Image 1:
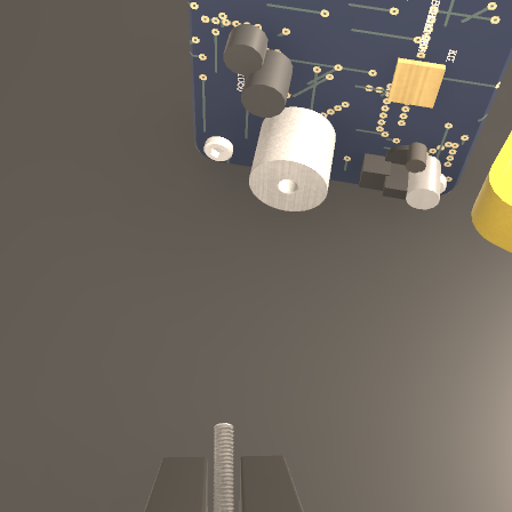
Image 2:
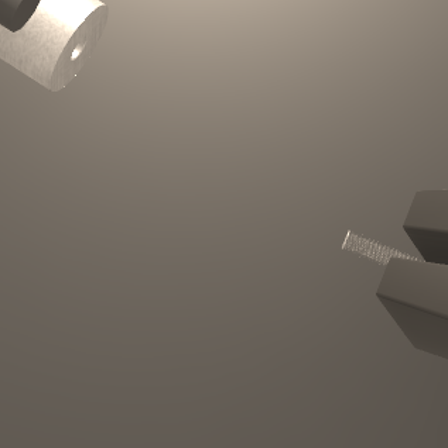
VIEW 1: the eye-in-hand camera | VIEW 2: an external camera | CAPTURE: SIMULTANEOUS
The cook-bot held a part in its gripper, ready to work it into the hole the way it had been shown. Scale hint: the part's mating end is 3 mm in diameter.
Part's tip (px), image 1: (223, 426)
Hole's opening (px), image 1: (287, 186)
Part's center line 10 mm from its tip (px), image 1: (223, 494)
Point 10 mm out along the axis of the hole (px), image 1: (279, 230)
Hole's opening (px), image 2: (79, 48)
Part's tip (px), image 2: (345, 239)
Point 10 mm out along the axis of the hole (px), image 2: (136, 84)
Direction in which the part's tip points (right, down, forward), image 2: [-0.92, -0.38, 0.10]
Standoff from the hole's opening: 47 mm
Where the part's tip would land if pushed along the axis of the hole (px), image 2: (69, 62)
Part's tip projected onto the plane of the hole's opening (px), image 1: (274, 186)
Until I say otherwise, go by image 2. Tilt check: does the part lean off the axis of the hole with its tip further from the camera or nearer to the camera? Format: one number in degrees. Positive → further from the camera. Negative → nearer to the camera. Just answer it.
-5
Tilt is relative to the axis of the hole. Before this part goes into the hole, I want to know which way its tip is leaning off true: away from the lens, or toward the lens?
Toward the lens
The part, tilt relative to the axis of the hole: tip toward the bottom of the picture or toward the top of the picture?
Down
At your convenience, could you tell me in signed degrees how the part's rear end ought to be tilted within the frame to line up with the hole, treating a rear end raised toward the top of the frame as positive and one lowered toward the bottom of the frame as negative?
-10°
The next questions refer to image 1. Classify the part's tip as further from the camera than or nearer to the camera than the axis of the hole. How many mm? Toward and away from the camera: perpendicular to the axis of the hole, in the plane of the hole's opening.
1 mm further
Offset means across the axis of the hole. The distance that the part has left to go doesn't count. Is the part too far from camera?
Yes
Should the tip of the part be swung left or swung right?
It should be swung right.
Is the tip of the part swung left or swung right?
It's swung left.
